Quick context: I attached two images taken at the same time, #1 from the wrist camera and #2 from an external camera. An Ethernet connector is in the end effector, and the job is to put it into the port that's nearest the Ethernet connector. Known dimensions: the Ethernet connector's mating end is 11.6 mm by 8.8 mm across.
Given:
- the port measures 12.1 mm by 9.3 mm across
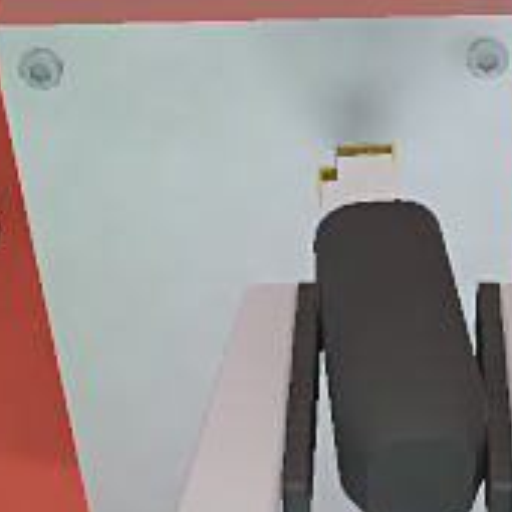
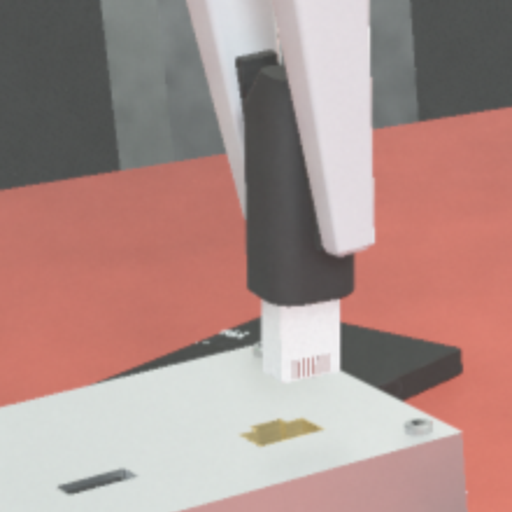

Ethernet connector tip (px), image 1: (364, 195)
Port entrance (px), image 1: (365, 185)
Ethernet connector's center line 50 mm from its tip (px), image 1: (416, 462)
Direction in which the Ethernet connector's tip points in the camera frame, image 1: [-0.12, -0.60, 0.79]
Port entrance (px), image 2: (281, 432)
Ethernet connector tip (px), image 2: (301, 372)
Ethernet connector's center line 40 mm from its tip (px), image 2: (299, 149)
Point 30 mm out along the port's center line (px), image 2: (266, 267)
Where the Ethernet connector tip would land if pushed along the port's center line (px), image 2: (306, 425)
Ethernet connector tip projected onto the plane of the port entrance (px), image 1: (362, 153)
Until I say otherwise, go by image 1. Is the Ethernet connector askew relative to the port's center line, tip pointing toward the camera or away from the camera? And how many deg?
Away, 3 deg
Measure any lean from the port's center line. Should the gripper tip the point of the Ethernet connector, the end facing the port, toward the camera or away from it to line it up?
Toward the camera
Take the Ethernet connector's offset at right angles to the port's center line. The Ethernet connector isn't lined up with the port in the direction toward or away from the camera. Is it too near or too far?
Too near
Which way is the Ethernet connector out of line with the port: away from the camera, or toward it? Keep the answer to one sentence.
It is out of line toward the camera.
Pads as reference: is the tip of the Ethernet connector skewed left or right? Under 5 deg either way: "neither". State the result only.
Left
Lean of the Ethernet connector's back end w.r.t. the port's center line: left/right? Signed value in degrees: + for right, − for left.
4
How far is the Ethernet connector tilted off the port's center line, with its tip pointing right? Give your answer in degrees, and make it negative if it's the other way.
-4
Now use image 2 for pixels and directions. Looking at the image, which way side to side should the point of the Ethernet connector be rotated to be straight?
Right
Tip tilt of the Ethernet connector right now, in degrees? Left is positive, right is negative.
+4°
